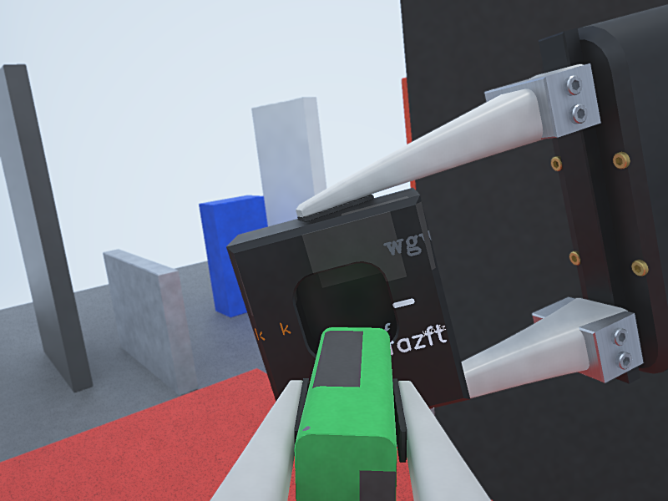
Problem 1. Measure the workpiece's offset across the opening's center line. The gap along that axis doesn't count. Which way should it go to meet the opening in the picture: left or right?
Left

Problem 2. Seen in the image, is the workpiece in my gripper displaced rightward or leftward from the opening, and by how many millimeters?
Rightward, 2.3 mm

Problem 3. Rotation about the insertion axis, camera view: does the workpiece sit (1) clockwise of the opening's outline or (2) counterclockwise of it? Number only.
1

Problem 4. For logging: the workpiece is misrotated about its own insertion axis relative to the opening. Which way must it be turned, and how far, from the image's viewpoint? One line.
counterclockwise 15 degrees

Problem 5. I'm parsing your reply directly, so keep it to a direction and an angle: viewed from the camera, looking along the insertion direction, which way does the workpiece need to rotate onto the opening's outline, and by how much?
counterclockwise 15°

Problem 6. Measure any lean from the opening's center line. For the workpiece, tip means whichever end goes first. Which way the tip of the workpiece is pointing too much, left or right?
It points too much to the right.

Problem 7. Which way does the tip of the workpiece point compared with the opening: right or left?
Right

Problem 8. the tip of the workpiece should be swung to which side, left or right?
left

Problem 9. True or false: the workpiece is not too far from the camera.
False

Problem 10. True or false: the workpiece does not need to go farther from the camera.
True
